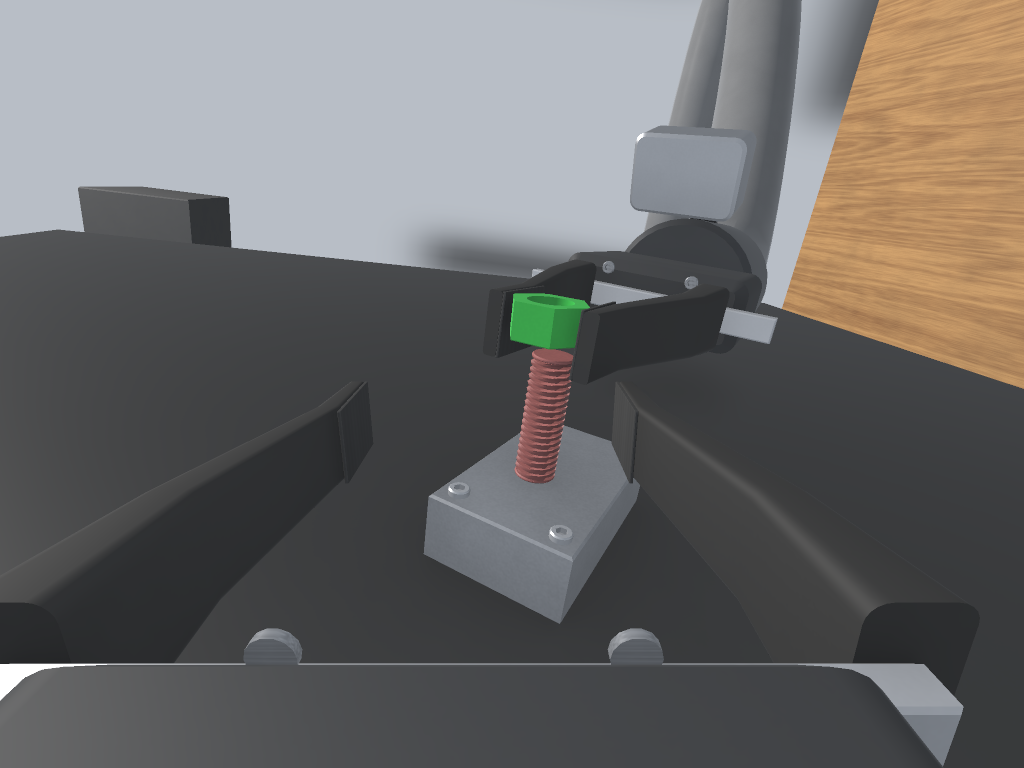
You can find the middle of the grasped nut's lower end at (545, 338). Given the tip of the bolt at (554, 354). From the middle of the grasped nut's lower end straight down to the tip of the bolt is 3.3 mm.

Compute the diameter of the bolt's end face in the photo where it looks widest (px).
44
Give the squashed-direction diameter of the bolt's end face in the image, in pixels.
12
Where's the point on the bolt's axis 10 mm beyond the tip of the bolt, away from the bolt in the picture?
(560, 317)
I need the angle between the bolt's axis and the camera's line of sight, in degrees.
74.1
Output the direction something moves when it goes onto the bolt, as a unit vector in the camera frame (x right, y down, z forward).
[-0.13, 0.93, 0.34]
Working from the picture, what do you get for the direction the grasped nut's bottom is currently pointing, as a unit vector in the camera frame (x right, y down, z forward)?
[-0.10, 0.94, 0.33]
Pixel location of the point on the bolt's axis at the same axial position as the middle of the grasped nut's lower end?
(556, 342)
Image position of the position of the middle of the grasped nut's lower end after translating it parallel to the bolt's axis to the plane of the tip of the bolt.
(544, 350)
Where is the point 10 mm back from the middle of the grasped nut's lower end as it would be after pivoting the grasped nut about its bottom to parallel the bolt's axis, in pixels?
(551, 301)
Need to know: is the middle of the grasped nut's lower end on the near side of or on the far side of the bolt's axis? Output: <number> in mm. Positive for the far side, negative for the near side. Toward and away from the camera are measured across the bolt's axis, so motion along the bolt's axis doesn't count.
2.6
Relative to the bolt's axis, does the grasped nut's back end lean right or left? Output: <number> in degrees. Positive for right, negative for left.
-1.6
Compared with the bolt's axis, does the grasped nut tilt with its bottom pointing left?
No
